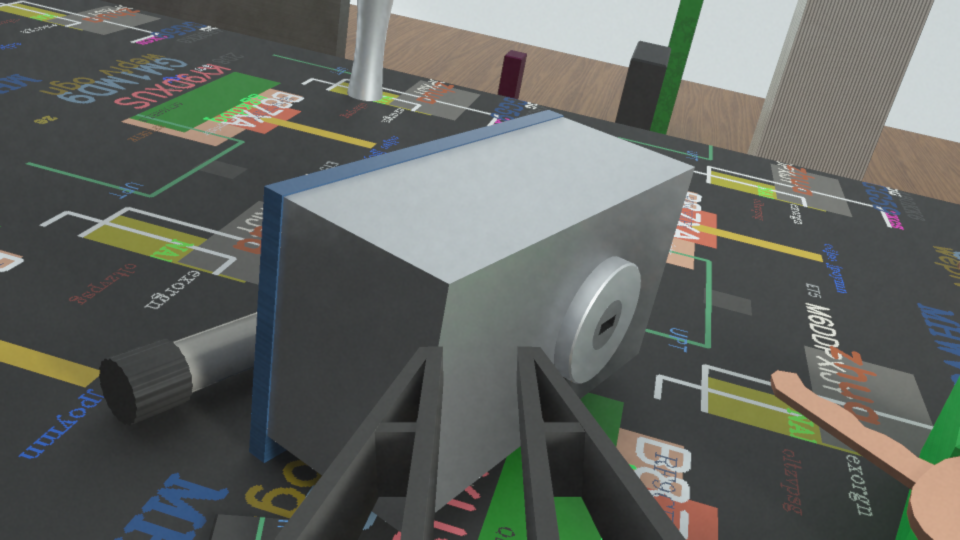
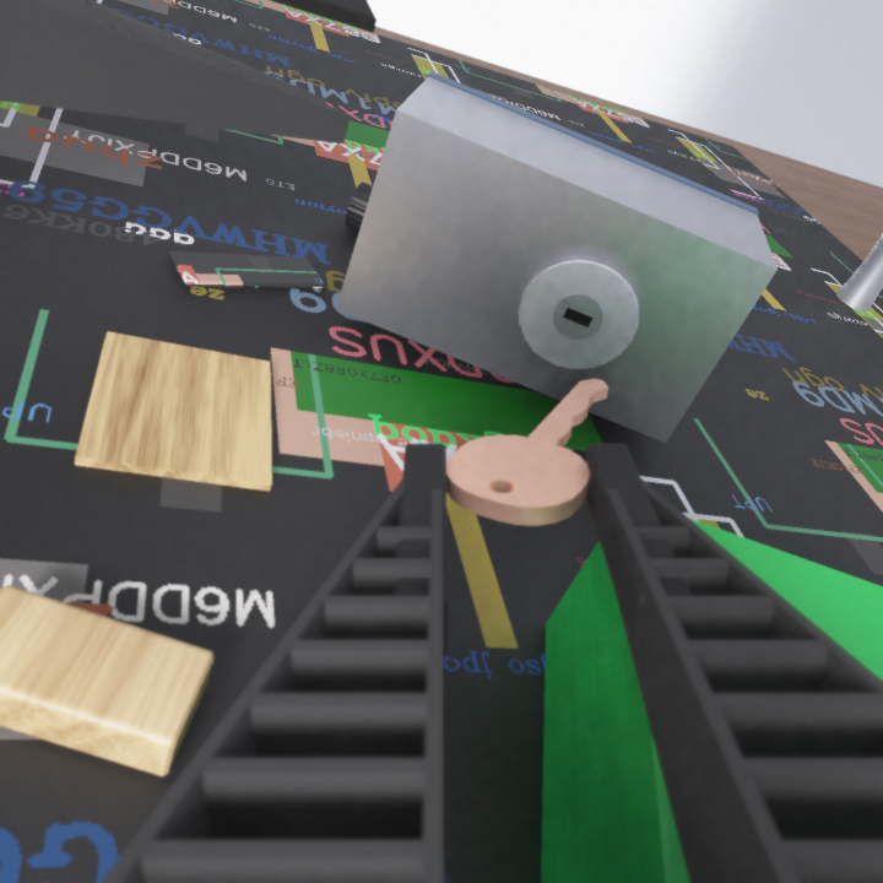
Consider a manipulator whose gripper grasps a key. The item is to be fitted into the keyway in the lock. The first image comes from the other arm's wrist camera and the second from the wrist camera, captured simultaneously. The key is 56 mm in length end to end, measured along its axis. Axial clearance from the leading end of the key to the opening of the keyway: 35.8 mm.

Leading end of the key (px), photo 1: (773, 376)
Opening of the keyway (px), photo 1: (607, 324)
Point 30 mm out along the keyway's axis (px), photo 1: (733, 387)
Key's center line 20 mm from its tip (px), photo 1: (859, 434)
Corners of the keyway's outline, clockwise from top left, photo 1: (601, 324), (616, 314), (613, 325), (598, 335)
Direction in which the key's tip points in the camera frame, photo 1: [-0.57, -0.45, 0.69]
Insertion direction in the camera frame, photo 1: [-0.79, -0.40, 0.47]
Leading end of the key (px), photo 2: (598, 384)
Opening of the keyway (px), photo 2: (577, 317)
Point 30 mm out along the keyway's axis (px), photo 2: (571, 377)
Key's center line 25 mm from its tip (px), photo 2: (557, 431)
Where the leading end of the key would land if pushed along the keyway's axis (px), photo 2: (602, 311)
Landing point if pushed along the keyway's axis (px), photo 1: (621, 303)
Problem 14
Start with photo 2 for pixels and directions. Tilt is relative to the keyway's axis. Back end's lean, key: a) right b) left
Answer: b
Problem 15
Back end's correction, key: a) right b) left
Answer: a
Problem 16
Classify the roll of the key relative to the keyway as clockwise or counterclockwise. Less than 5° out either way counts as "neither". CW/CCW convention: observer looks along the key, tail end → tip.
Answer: Counterclockwise
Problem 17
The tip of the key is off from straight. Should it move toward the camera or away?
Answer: toward
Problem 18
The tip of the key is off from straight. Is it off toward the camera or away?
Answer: away
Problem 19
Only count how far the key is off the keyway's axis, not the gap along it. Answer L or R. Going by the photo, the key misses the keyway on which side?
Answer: R
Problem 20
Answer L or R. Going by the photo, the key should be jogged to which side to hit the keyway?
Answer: L
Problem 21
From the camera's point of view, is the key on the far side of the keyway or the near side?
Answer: The near side
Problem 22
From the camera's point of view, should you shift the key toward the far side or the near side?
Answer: The far side
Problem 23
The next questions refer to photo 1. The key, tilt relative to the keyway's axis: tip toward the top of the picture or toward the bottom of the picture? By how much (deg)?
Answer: Up, 8°
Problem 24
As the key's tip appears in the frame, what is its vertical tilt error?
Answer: Tip tilted up
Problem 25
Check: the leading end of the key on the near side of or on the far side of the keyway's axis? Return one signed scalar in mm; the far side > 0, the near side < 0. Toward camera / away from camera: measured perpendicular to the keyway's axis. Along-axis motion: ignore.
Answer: 2
